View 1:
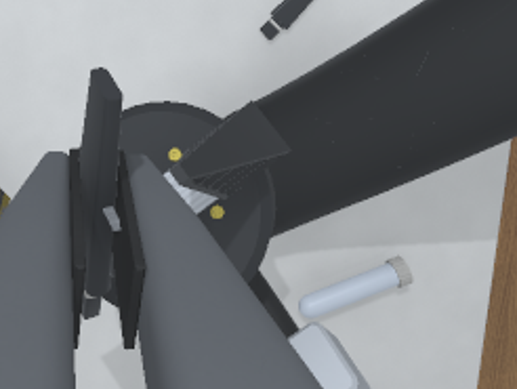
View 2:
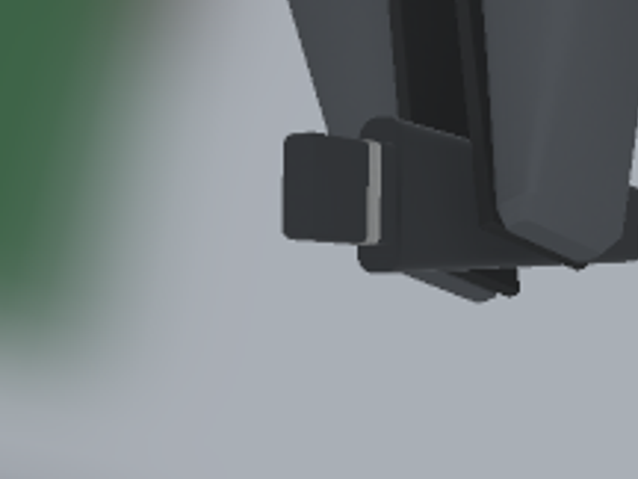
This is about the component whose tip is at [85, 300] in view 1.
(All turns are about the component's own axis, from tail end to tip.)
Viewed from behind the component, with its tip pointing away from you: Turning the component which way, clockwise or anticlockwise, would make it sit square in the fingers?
Clockwise
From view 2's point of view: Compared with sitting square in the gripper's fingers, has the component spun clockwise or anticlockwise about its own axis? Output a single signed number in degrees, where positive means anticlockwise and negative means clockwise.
-18.3
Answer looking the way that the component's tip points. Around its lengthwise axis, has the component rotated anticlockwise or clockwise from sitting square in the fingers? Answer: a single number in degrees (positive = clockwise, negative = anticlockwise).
-18.3
